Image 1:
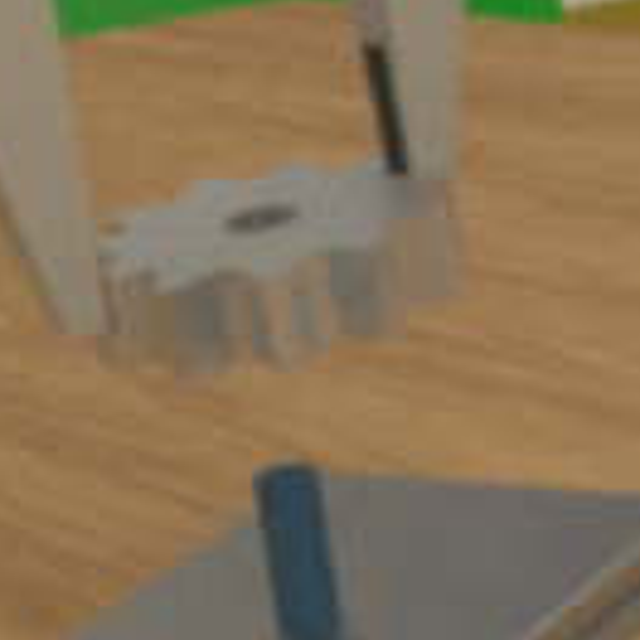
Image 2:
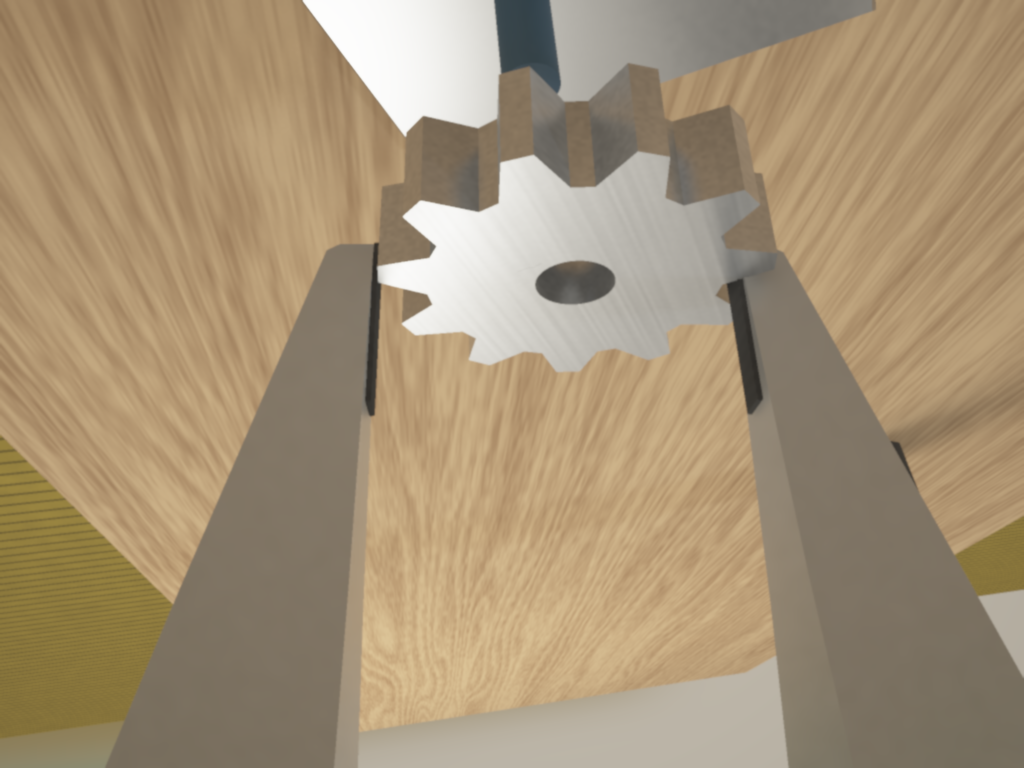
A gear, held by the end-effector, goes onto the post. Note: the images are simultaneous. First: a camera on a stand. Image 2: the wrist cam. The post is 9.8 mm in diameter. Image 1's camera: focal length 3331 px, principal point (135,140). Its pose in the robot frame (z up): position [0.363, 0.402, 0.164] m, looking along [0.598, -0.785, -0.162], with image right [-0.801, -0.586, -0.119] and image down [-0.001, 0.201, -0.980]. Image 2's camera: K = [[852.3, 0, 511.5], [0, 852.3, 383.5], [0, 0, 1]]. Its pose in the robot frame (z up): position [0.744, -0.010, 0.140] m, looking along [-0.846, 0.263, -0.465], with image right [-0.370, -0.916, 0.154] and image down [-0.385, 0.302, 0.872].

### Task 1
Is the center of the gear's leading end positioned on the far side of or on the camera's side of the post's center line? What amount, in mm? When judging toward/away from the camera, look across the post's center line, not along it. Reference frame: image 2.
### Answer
far side, 0.6 mm
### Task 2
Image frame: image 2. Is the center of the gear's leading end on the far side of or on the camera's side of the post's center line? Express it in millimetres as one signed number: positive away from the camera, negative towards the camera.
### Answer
0.6
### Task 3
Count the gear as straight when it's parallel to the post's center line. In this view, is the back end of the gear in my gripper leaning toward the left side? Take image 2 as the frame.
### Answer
Yes
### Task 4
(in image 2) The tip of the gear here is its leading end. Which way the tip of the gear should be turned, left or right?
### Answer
It should be turned to the left.
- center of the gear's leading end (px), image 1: (279,308)
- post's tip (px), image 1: (285,474)
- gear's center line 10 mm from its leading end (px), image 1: (265,245)
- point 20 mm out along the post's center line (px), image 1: (263,347)
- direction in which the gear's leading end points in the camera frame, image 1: [0.21, 0.94, 0.26]
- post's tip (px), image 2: (531,86)
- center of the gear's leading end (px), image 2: (570,205)
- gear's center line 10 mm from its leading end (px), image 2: (573,260)
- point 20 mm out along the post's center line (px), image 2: (542,180)
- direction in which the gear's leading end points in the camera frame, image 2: [-0.02, -0.90, 0.44]
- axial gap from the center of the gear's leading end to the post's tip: 25.0 mm
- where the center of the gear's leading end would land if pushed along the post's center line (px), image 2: (554,85)
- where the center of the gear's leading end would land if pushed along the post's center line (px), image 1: (306,466)
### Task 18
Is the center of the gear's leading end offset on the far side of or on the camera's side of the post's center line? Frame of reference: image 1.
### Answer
far side
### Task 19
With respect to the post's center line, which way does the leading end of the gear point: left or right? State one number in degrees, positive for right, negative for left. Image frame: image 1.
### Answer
2
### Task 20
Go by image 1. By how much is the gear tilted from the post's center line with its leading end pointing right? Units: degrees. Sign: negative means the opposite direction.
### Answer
2
